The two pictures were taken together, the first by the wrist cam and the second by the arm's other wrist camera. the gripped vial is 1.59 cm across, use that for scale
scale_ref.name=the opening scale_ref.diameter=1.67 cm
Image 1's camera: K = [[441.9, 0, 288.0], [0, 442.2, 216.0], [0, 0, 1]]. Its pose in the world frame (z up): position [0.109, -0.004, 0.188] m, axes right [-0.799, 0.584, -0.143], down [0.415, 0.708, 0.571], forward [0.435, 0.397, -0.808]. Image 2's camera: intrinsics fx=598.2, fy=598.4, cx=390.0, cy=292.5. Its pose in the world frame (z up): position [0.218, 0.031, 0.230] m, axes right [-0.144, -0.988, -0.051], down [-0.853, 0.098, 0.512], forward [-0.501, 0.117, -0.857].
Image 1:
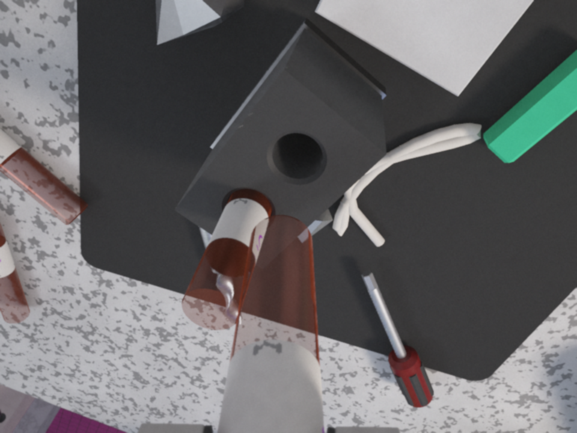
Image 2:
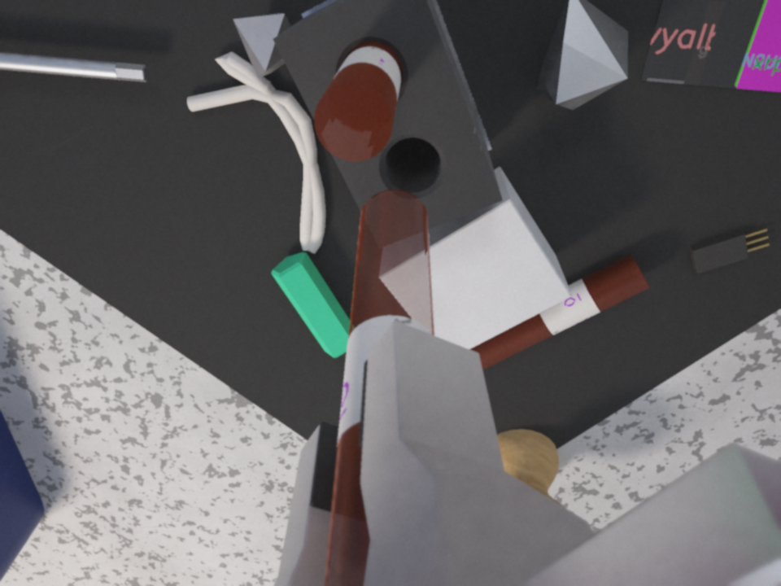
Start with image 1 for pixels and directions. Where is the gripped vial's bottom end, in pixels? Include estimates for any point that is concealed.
(281,239)

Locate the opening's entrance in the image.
(296,158)

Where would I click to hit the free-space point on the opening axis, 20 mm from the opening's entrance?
(287,191)

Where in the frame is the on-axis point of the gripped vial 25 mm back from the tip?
(277,303)

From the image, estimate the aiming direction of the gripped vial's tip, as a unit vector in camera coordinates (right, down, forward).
[0.01, -0.49, 0.87]

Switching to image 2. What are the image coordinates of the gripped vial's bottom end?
(394,216)

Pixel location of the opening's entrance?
(412,167)

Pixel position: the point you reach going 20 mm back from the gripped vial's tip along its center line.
(393,268)

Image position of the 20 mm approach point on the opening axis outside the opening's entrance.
(411,192)

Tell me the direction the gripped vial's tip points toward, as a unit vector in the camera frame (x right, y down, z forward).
[0.02, -0.65, 0.76]

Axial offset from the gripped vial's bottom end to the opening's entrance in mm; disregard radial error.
38.0 mm

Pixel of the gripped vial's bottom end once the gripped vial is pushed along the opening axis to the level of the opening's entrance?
(400,164)

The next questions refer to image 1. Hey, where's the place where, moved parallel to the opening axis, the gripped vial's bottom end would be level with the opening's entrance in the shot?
(299,168)

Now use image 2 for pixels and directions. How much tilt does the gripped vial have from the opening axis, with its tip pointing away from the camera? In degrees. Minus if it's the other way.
-9.3

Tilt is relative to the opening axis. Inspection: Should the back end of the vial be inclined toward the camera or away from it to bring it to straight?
The back end should be inclined 9.3° toward the camera.

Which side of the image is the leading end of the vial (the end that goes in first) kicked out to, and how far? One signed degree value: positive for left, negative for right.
2.6°

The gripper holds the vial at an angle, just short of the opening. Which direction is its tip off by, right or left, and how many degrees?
Left, 2.6 degrees

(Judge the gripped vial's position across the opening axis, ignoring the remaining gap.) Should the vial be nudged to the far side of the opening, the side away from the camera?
Yes

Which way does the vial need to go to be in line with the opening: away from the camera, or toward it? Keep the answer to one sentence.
It needs to go away from the camera.

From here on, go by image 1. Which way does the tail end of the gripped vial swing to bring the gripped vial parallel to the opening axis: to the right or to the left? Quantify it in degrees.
left, 5.9°

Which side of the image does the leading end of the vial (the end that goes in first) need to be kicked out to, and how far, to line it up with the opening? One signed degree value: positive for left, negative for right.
-5.9°

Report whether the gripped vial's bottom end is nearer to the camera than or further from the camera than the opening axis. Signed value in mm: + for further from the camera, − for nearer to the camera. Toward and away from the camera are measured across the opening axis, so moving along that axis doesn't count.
+3.4
